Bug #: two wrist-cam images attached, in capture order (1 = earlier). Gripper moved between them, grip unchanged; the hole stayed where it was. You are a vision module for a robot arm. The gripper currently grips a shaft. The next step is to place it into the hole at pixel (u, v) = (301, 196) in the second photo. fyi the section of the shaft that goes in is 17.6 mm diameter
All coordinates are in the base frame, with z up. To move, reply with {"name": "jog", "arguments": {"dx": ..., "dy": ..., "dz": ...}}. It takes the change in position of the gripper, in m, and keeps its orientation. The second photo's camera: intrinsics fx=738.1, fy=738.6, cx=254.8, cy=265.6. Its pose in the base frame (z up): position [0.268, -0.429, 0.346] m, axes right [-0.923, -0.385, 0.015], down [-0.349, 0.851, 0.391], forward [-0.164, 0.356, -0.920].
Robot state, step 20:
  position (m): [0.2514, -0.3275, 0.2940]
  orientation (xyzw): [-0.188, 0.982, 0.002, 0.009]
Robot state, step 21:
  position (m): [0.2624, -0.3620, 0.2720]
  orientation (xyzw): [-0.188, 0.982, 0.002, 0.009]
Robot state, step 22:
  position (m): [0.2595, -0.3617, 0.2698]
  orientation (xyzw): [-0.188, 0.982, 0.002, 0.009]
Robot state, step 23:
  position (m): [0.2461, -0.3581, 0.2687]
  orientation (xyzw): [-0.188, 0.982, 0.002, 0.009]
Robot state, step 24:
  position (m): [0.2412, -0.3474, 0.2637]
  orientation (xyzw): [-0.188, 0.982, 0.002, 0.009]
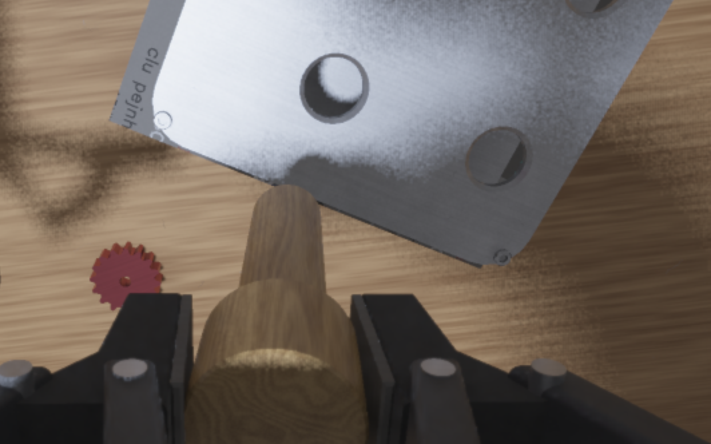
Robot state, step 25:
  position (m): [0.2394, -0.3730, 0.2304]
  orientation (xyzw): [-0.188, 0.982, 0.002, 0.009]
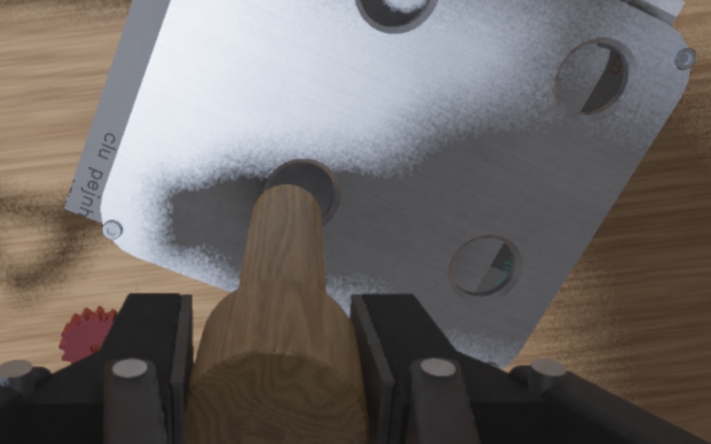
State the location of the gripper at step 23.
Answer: [0.2461, -0.3581, 0.2687]
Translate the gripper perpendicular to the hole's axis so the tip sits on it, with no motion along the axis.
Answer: {"name": "jog", "arguments": {"dx": -0.0036, "dy": -0.0034, "dz": 0.0000}}
